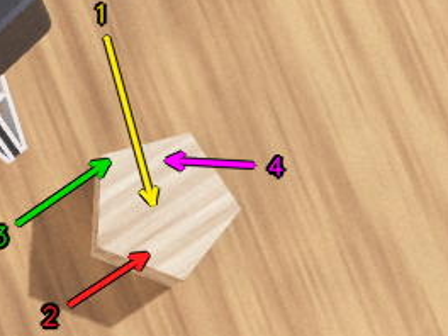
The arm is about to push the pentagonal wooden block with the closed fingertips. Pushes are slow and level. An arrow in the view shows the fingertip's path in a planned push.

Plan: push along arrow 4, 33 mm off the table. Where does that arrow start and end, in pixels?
From [252, 165] to [168, 160]

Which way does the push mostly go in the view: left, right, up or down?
left

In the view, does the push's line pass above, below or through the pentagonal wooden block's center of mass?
Above it

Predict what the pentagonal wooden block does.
It slides, and turns counterclockwise by about 35° (seen from above).
